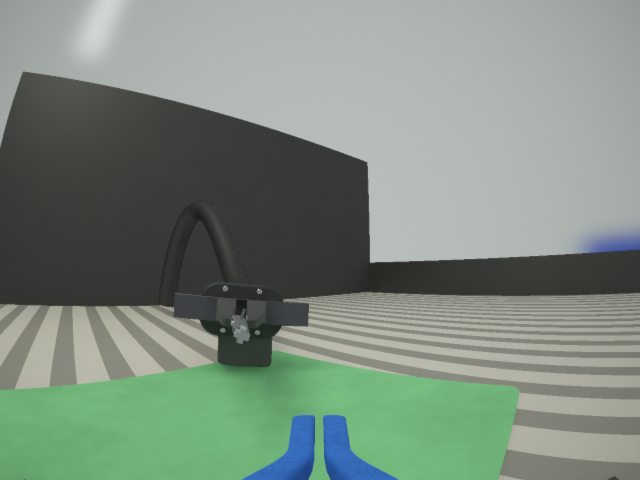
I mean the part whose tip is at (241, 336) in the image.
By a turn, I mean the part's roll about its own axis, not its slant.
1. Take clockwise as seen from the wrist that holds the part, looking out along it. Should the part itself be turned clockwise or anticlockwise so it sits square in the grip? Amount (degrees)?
16° clockwise
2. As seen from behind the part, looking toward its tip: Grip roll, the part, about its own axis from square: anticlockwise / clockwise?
Anticlockwise
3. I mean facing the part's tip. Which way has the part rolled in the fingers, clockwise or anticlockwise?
Clockwise
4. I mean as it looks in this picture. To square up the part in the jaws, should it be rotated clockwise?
No
